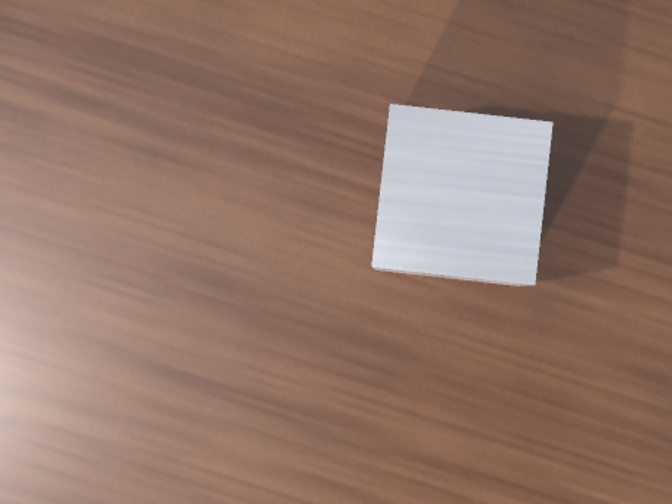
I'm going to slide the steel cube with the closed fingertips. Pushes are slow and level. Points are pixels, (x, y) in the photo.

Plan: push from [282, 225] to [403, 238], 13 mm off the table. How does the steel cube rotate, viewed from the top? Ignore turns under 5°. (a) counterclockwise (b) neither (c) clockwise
a
